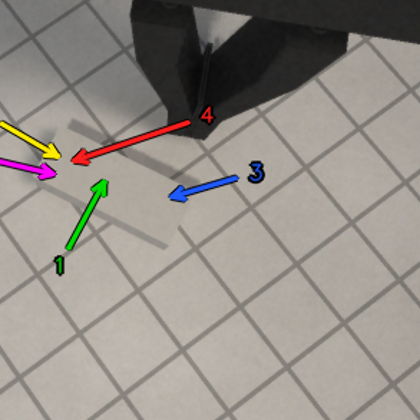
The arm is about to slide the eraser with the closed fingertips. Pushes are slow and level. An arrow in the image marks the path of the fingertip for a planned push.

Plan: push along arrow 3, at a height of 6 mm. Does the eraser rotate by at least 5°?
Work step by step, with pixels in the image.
The push goes from (235, 178) to (172, 196).
In the image, it goes mostly left.
The center of mass is at (113, 188).
The push's line passes below the center of mass.
Pushing left, below the center of mass, turns it clockwise.
Answer: Yes.
